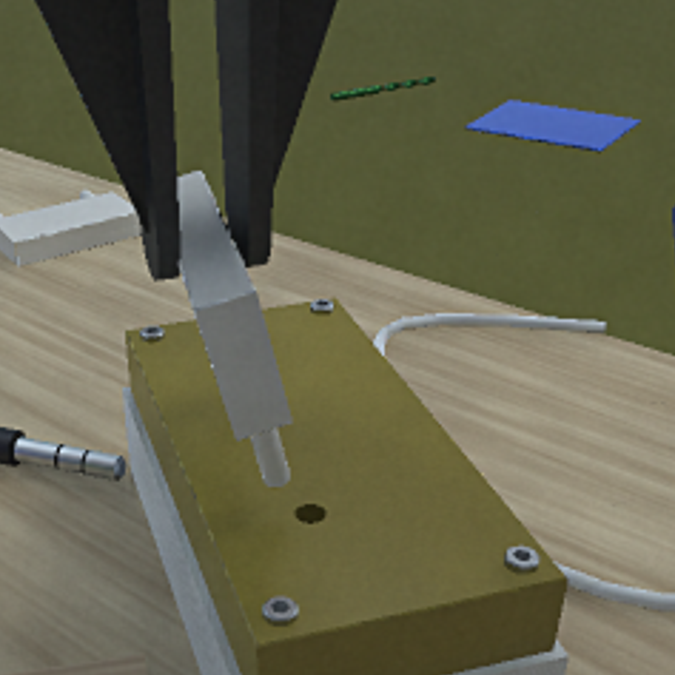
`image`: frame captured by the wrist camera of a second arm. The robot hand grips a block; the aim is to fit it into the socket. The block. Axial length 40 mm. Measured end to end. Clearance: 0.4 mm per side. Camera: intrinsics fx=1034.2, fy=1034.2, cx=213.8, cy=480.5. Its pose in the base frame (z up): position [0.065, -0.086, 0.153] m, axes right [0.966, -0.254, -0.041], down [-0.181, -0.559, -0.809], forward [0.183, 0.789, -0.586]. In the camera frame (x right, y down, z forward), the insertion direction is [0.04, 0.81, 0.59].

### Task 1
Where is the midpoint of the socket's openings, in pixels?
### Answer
(277, 455)
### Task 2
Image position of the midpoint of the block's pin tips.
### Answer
(256, 421)
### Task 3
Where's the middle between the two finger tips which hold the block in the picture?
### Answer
(206, 268)
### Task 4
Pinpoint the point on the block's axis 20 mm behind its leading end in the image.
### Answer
(228, 332)
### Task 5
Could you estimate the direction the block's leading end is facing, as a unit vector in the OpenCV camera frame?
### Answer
[0.26, 0.75, 0.61]
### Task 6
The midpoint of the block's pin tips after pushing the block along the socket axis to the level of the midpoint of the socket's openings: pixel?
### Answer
(256, 451)
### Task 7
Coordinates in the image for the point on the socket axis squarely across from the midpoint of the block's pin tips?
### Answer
(277, 425)
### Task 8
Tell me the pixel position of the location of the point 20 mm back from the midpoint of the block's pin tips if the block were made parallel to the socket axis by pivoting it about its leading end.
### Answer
(254, 326)
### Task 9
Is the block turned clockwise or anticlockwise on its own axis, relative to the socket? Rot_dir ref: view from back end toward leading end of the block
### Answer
Clockwise
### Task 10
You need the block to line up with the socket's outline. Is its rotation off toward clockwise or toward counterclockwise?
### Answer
It's off toward clockwise.
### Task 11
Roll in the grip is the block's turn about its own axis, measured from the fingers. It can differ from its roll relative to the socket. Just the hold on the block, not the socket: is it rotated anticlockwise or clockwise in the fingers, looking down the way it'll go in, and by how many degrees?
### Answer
Clockwise, 5°
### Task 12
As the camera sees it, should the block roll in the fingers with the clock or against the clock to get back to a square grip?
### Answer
against the clock
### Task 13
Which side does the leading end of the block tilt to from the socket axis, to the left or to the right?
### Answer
Right
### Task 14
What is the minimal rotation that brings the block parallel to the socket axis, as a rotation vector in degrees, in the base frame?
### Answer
[0, 13, 0]
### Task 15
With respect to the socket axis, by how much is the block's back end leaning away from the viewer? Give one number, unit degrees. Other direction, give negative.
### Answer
-4
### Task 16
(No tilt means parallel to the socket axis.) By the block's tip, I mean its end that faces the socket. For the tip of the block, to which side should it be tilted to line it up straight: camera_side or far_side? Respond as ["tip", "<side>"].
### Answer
["tip", "camera_side"]
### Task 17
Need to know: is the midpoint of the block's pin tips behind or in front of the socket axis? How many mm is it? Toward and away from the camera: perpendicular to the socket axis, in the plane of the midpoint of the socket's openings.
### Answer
1 mm behind
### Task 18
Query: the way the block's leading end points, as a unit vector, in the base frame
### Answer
[0.23, 0.00, -0.97]
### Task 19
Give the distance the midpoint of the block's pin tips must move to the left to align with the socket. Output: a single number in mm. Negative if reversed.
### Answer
-4
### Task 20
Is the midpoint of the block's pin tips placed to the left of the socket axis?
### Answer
Yes
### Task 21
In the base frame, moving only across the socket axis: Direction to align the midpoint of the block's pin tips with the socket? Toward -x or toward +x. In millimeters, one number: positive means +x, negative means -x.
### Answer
3
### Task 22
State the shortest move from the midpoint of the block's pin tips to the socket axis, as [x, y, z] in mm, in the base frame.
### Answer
[3.4, -2.5, 0.0]
